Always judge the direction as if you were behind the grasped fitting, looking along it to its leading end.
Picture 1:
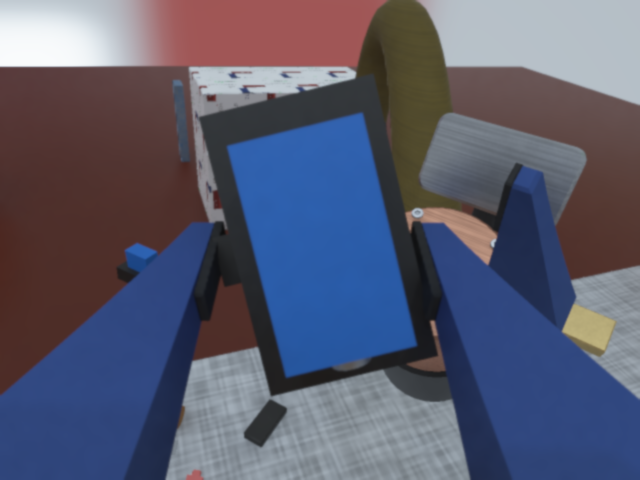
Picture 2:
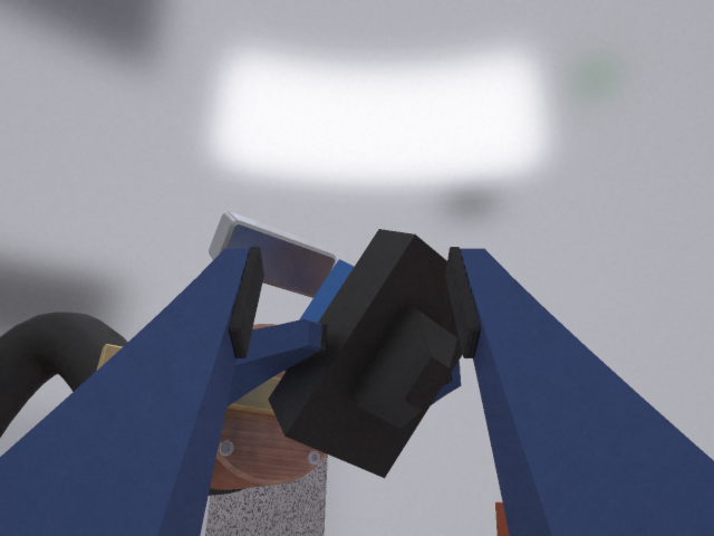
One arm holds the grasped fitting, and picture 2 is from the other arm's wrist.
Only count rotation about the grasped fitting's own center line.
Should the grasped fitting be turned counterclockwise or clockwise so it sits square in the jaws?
Clockwise
